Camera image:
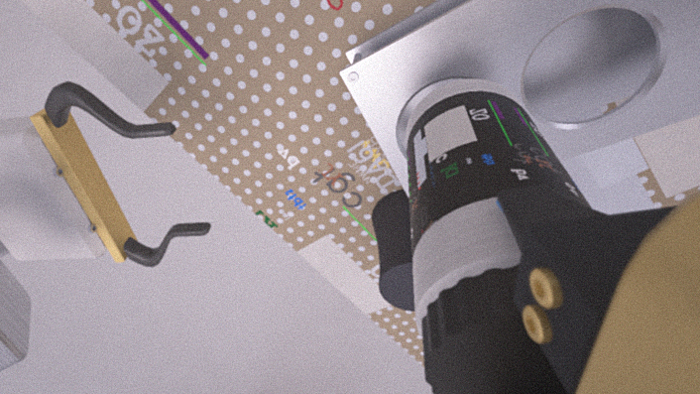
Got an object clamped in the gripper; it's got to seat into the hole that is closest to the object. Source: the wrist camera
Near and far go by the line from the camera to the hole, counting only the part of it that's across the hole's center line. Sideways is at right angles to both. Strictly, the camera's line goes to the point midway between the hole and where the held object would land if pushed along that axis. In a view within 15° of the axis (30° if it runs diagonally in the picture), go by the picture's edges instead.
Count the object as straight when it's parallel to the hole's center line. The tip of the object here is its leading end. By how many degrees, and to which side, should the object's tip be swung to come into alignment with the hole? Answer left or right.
2 degrees, left
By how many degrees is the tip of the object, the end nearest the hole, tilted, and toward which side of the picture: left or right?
2° to the right
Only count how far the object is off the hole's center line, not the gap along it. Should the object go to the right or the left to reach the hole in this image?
The left
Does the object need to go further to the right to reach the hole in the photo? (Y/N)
N
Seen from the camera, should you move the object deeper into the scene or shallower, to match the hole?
Deeper
